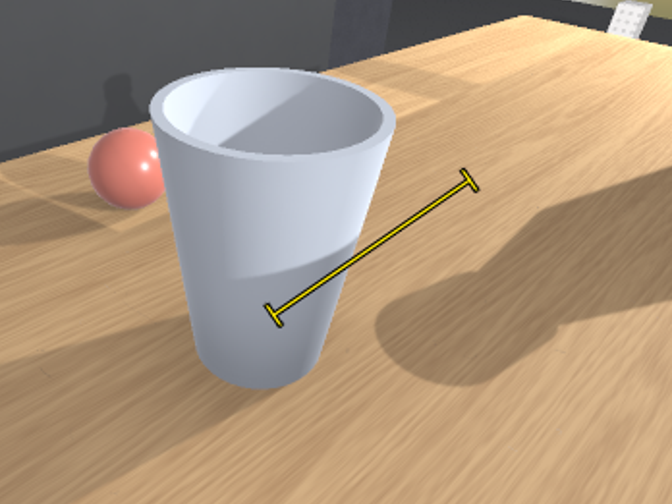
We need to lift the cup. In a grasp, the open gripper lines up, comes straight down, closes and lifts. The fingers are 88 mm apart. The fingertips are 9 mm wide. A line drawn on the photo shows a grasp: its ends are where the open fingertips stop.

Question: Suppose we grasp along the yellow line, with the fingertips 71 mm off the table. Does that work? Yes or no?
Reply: No
